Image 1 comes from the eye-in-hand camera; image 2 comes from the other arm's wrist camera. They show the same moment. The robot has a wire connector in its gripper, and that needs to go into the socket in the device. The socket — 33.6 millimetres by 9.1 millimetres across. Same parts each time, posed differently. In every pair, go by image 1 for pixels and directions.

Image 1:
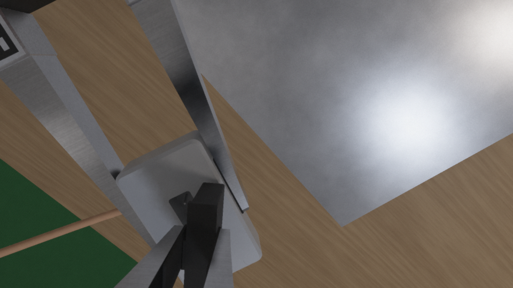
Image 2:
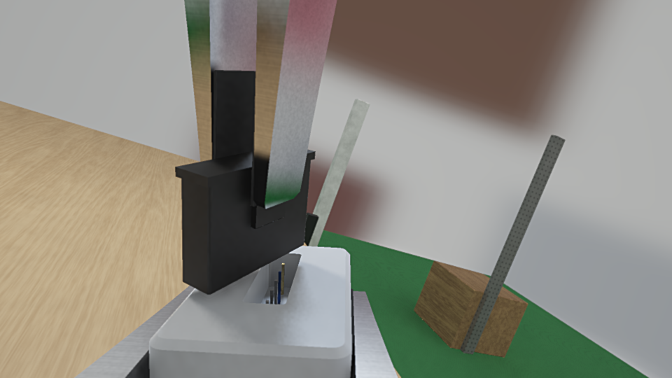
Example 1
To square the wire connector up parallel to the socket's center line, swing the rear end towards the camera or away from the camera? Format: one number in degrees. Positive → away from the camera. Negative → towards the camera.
+5
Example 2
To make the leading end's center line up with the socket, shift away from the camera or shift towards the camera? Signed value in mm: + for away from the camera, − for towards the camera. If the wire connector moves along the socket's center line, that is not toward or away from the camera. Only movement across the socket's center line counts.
+4.6
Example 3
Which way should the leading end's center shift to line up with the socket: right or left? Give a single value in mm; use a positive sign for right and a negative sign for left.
-4.4
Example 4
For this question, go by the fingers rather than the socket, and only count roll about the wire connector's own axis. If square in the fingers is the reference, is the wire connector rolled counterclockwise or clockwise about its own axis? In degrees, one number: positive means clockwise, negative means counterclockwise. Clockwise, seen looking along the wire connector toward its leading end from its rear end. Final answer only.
0
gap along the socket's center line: 3.4 mm

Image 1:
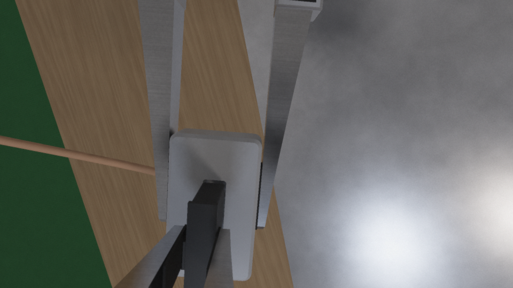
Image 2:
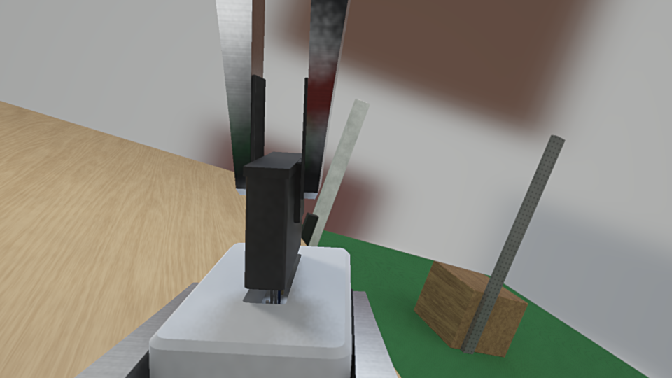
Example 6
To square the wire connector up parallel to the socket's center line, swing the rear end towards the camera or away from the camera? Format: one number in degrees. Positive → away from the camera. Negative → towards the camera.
0
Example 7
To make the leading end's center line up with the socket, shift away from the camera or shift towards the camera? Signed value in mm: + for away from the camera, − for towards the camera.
0.0
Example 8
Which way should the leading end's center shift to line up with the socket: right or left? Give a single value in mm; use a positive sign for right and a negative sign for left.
0.0
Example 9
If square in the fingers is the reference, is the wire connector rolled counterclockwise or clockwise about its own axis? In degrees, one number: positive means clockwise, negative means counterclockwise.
0
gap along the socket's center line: 2.8 mm
